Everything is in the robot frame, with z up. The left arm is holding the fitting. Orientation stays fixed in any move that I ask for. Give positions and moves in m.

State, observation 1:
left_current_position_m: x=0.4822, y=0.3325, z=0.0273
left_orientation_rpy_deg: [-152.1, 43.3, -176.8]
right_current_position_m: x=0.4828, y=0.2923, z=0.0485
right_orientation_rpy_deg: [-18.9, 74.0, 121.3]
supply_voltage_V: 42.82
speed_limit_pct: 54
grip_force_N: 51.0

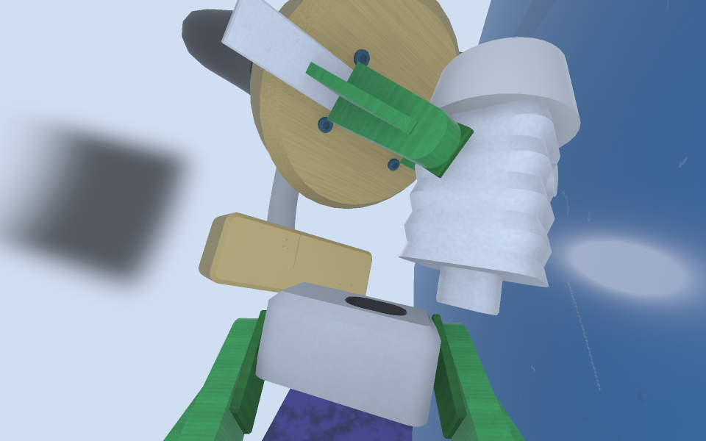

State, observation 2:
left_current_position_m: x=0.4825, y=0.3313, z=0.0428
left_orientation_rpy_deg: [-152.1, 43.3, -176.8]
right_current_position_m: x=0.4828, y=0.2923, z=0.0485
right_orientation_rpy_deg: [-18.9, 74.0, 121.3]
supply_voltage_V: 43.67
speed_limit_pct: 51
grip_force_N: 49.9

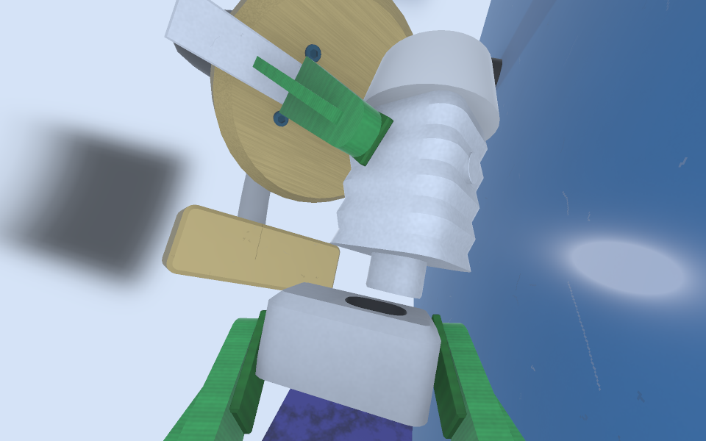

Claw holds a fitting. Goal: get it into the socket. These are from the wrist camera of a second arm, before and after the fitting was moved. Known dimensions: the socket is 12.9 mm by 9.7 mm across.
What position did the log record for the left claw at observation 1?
x=0.4822, y=0.3325, z=0.0273

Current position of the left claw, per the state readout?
x=0.4825, y=0.3313, z=0.0428

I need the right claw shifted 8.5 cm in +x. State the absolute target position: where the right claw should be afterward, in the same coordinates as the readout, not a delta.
x=0.5678, y=0.2923, z=0.0485

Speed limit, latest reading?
51%
